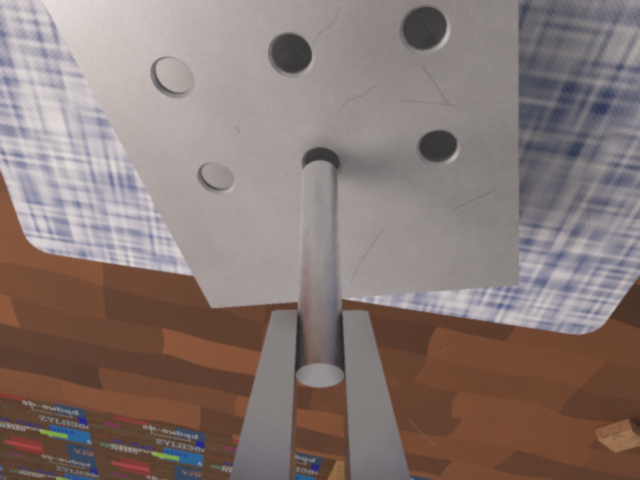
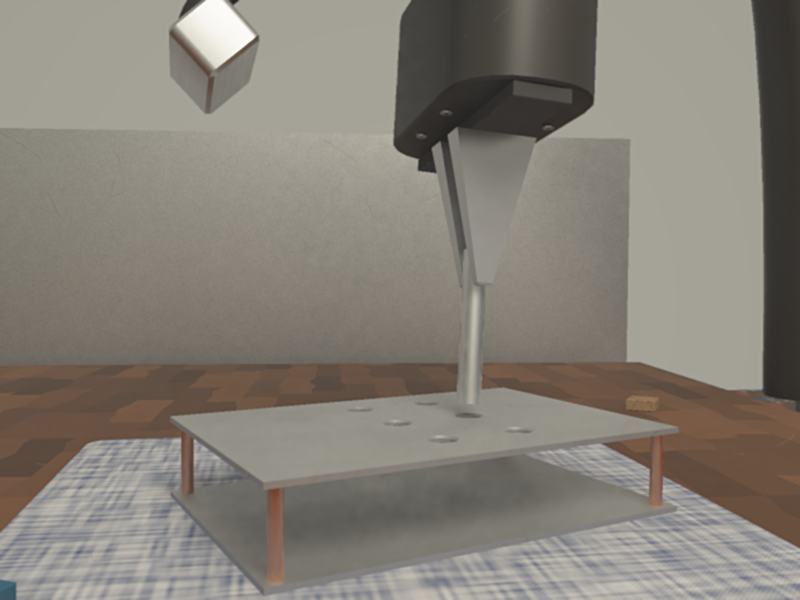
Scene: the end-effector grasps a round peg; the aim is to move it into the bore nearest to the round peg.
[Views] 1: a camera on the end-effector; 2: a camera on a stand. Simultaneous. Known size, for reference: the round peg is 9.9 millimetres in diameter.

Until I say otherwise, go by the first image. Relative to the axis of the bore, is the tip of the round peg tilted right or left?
left
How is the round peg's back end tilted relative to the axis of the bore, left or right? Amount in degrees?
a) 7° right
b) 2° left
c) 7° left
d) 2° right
a
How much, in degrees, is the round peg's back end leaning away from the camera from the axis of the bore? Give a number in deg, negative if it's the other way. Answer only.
+4
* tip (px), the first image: [319, 174]
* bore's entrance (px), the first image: [321, 164]
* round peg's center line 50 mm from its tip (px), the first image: [319, 322]
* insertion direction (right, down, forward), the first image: [0.11, -0.67, 0.73]
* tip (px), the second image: [468, 403]
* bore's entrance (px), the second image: [468, 415]
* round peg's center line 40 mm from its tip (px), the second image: [473, 306]
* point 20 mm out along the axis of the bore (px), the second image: [468, 366]
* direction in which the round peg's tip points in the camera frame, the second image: [-0.06, 0.99, -0.09]
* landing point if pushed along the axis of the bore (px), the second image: [468, 415]
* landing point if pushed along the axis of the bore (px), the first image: [321, 164]
